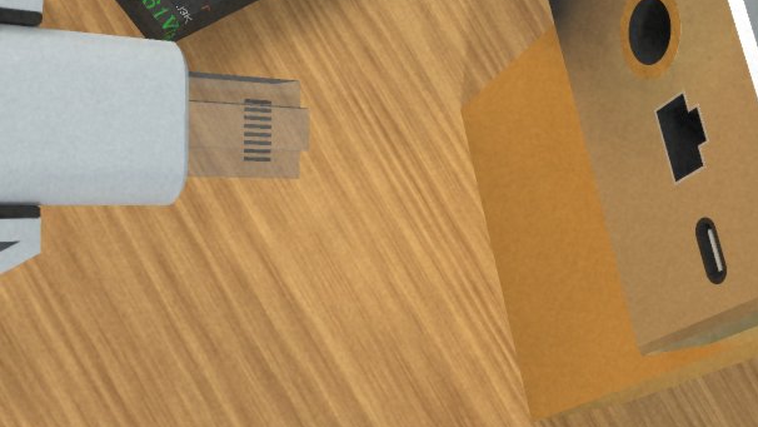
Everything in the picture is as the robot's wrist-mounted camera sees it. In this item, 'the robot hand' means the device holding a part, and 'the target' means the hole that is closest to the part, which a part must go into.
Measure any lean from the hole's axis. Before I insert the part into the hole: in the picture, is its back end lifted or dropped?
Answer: Lifted

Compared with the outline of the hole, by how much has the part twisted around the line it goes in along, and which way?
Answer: Clockwise, 21.2°.

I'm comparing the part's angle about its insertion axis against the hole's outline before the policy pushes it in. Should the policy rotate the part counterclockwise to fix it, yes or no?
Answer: Yes.

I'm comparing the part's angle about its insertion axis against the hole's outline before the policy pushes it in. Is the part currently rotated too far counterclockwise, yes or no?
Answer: No.

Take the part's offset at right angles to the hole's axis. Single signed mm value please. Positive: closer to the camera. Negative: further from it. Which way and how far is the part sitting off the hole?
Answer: 3.9

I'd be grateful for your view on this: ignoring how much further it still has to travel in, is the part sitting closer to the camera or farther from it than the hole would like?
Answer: closer

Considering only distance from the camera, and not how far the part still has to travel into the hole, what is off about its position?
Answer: It is too close to the camera

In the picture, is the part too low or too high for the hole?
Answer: It's too high in the picture.

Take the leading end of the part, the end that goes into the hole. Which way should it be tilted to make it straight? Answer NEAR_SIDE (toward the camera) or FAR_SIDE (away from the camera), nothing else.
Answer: NEAR_SIDE

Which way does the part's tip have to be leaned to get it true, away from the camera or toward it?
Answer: Toward

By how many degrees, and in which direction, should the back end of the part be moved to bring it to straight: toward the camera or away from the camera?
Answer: 7.2°, away from the camera
